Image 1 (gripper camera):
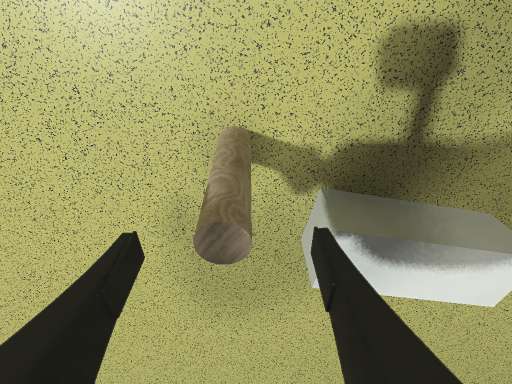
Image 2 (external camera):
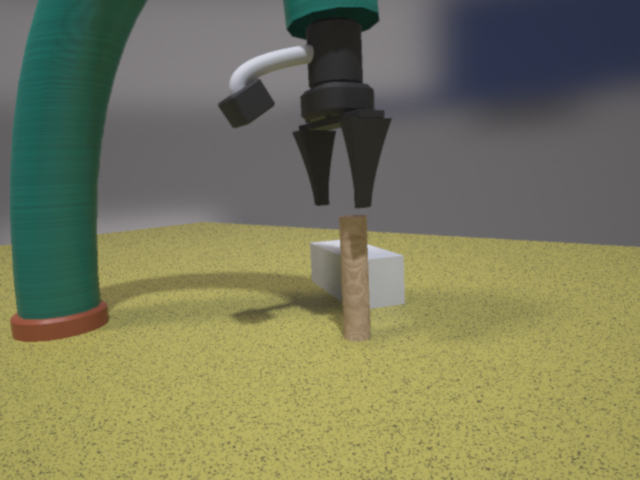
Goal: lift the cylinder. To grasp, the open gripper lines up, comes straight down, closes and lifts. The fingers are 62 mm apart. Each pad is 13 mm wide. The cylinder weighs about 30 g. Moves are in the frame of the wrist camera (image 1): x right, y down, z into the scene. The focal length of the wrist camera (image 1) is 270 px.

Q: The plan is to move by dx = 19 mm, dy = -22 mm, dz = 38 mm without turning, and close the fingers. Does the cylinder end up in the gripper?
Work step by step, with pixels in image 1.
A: Open fingertips: (211, 186) and (333, 183)
Their height above the table: 74 mm
Way in: a finger hits the cylinder at (202, 243).
Answer: No

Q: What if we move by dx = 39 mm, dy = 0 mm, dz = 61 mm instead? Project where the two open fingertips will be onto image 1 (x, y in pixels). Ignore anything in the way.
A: (252, 224) and (357, 221)

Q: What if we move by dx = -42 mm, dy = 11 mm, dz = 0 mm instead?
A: (24, 274) and (196, 269)

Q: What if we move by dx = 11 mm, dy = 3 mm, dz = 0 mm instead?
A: (171, 252) and (341, 248)

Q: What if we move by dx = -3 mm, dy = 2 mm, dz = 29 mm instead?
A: (161, 235) and (293, 232)
